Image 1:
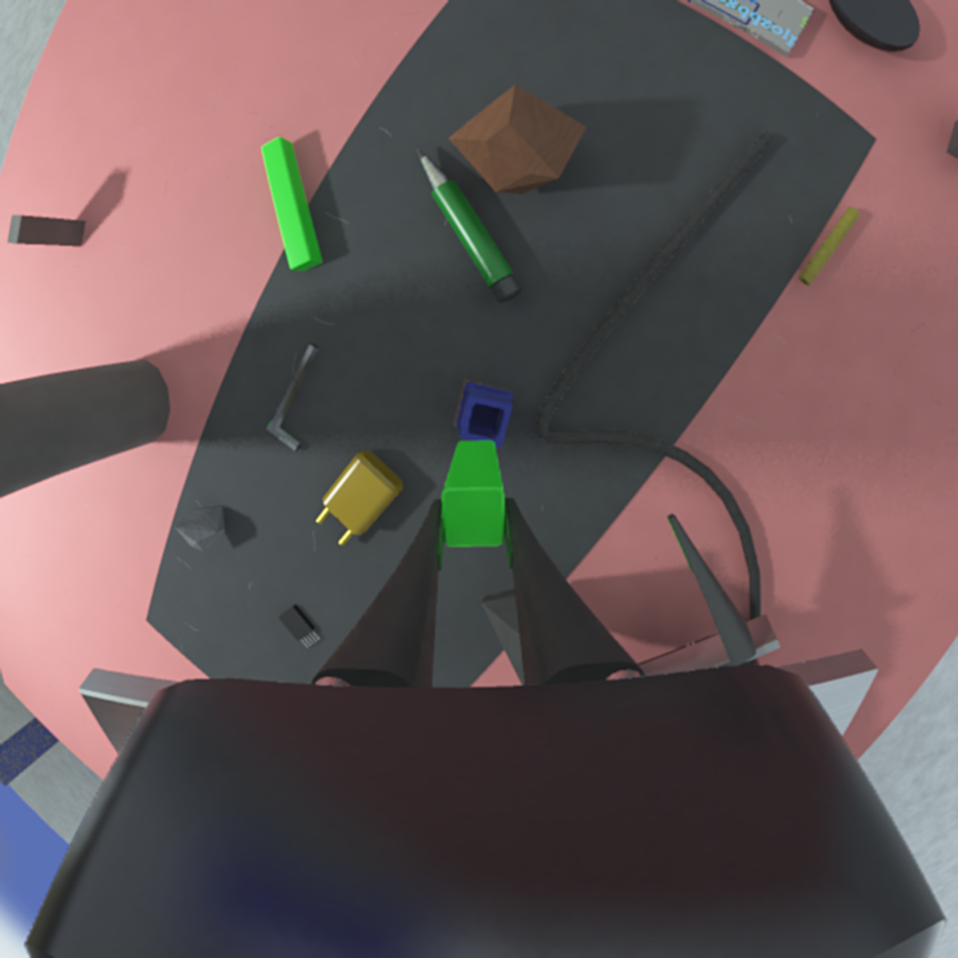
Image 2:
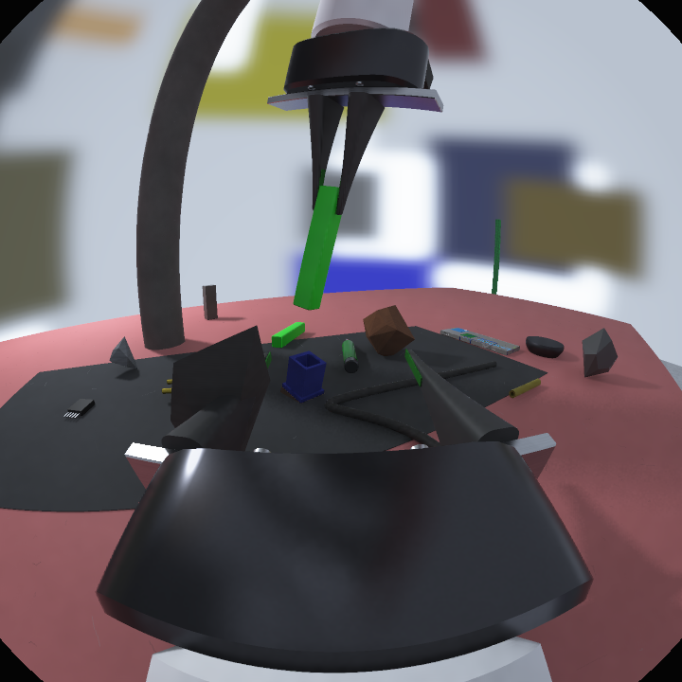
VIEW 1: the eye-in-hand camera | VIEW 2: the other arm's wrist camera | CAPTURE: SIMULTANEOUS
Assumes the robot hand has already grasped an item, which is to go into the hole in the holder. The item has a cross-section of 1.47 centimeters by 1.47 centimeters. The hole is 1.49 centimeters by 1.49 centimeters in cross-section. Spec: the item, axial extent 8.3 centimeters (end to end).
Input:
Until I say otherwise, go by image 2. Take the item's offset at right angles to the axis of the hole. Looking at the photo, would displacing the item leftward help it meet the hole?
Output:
No

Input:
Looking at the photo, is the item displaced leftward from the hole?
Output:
Yes

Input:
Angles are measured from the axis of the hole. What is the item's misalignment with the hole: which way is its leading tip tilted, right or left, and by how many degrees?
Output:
Left, 3 degrees

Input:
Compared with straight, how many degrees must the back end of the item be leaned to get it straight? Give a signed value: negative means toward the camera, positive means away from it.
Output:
-7°

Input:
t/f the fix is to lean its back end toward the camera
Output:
true

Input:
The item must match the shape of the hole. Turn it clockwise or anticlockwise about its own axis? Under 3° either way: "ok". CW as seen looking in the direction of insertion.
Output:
clockwise

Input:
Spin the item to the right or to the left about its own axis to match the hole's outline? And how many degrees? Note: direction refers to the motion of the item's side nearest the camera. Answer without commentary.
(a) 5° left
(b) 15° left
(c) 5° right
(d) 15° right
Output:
b

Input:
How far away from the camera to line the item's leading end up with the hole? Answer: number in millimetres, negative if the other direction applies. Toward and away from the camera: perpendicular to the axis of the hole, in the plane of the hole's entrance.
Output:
+1.7

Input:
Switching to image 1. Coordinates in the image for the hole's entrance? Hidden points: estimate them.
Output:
(485, 421)

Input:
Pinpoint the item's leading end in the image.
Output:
(476, 459)

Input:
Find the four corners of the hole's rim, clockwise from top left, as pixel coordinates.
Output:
(474, 402), (505, 410), (497, 440), (466, 433)

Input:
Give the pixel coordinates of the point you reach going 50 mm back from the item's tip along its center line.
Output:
(475, 487)

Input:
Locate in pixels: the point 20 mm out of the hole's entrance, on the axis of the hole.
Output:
(487, 431)

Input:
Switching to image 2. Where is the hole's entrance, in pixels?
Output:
(307, 359)

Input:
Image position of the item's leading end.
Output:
(306, 306)

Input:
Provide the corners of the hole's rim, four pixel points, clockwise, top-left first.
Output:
(294, 357), (308, 353), (321, 362), (306, 366)

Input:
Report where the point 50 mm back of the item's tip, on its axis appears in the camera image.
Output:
(322, 235)

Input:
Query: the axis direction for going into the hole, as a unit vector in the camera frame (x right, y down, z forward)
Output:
[-0.19, 0.88, 0.43]

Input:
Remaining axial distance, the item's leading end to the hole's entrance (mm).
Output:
42.8 mm

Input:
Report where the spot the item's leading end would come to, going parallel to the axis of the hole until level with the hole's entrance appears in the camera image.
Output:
(298, 359)

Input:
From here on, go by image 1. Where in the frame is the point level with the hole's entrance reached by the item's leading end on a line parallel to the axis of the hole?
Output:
(474, 432)

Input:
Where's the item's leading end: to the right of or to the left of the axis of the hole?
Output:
left

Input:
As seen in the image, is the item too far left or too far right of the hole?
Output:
Too far left
